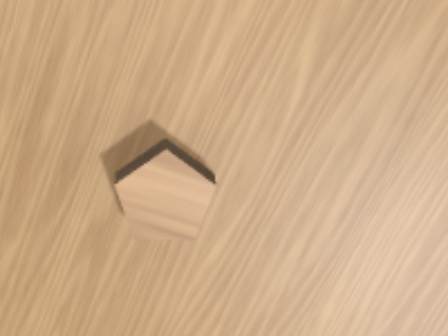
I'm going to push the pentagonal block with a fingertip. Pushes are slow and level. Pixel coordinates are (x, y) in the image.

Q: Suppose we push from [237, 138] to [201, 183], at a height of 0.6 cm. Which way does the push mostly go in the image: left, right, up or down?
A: down

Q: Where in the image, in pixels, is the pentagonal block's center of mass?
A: [164, 194]

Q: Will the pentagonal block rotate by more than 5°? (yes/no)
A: yes
